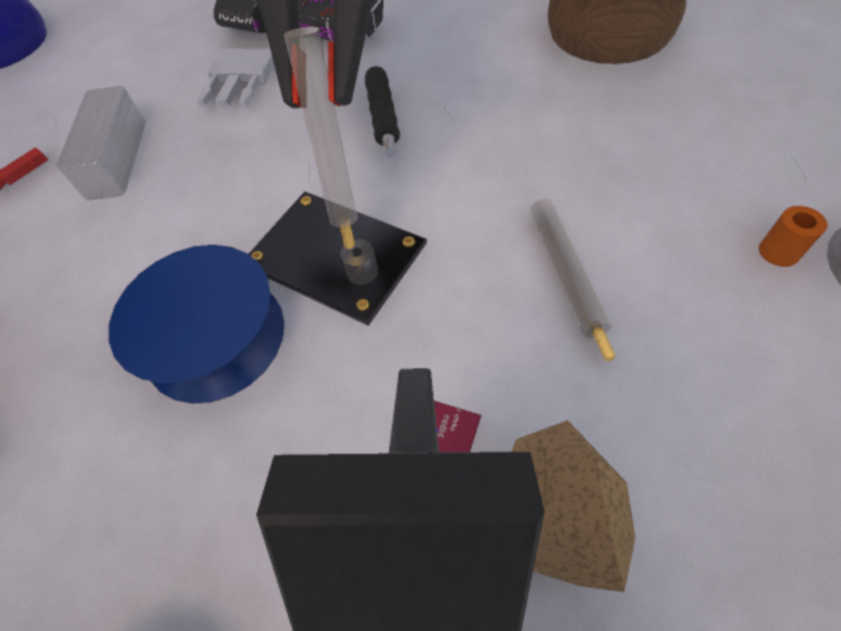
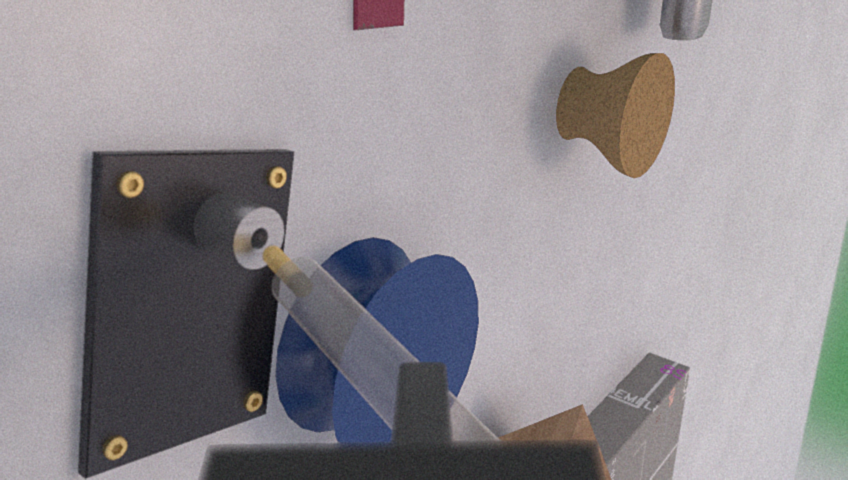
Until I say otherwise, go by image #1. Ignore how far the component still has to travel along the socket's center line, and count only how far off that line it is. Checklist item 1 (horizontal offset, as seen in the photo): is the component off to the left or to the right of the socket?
Left
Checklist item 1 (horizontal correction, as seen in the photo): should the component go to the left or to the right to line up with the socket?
Right
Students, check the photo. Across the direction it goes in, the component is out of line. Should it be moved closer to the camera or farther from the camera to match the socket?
Closer
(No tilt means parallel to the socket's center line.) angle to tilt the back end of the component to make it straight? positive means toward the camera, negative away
+17.0°
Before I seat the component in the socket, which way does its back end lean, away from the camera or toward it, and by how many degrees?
Away from the camera, by 17.0 degrees.
